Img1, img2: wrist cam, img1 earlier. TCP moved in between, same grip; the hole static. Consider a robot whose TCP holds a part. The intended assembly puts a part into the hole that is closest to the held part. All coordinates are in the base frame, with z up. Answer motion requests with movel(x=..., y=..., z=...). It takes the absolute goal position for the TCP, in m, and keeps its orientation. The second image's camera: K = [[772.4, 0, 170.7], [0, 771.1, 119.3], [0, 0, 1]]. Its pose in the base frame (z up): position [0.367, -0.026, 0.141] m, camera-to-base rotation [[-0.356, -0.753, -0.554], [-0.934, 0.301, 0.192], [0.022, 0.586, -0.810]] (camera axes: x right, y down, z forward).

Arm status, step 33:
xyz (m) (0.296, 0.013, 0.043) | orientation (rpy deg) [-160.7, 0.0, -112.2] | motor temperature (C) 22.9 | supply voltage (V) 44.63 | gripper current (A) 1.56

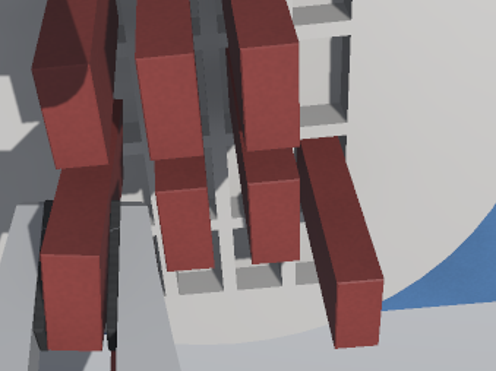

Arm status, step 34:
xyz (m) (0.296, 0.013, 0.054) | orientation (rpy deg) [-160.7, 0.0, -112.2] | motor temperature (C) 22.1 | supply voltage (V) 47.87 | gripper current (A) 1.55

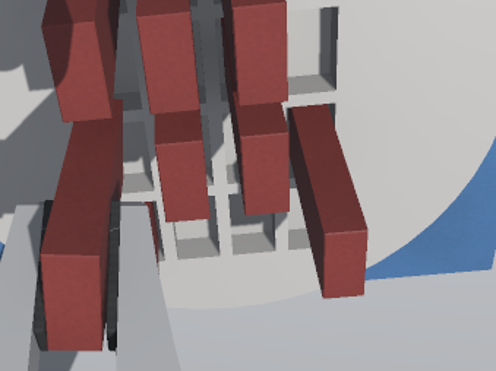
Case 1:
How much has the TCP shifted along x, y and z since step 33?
(0.000, 0.000, 0.011)

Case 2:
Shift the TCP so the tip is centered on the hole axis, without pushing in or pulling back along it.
movel(x=0.297, y=0.012, z=0.054)
